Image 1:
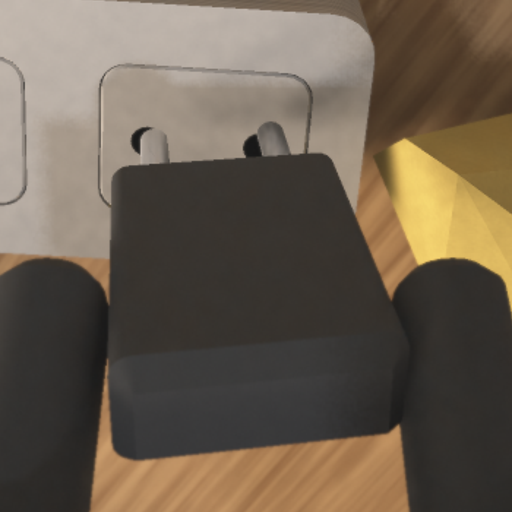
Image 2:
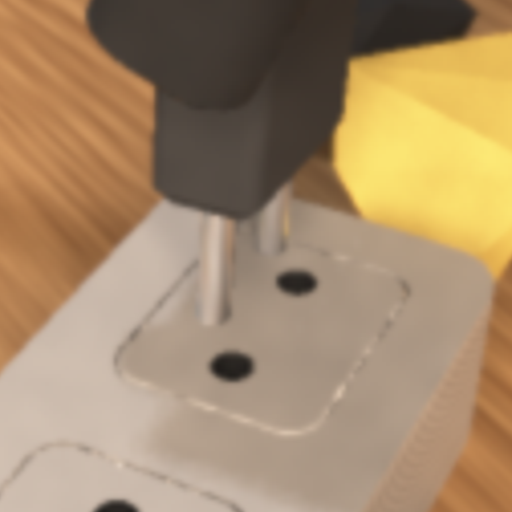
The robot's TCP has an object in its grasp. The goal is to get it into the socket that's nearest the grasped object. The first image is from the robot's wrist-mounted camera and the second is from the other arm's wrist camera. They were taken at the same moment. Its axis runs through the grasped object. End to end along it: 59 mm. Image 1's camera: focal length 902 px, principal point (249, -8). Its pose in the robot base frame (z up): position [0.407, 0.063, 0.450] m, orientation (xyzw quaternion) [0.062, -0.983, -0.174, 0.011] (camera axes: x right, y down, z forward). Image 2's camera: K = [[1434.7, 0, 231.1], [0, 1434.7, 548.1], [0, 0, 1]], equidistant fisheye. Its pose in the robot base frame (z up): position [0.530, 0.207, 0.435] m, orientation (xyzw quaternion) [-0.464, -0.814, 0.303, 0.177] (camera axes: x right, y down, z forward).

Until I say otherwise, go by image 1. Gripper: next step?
Tilt the object's rear end 7.5° to the left, pivoting on its tip. Turn it 3.8° clockwise, as seen from its rear end. Move the object 1.3 mm to the left and 4.2 mm away from the viewer. Then guide it straight in.
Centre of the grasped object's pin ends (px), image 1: (212, 135)
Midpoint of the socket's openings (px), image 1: (203, 145)
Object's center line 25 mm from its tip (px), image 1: (228, 224)
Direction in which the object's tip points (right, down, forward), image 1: [-0.13, -0.34, 0.93]
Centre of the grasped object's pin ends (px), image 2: (242, 283)
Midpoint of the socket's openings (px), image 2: (265, 322)
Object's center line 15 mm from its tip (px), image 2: (250, 179)
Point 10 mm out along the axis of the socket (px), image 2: (267, 261)
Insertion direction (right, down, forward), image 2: [-0.01, 0.66, 0.75]
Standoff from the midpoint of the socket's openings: 4.0 mm
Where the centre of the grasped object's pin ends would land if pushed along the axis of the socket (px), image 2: (241, 307)
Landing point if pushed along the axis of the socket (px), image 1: (213, 123)
